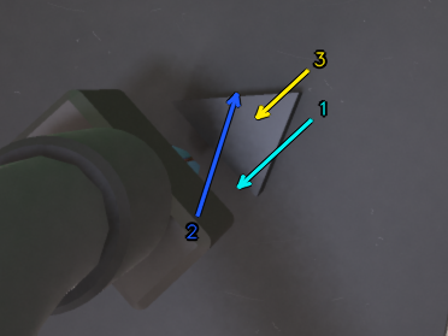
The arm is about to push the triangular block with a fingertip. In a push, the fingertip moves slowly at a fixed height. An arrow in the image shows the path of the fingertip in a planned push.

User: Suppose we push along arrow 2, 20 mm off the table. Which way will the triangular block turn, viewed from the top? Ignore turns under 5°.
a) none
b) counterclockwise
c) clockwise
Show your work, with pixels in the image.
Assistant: The push goes from (197, 215) to (236, 94).
In the image, it goes mostly up.
The center of mass is at (245, 128).
The push's line passes left of the center of mass.
Pushing up, left of the center of mass, turns it clockwise.
Answer: c
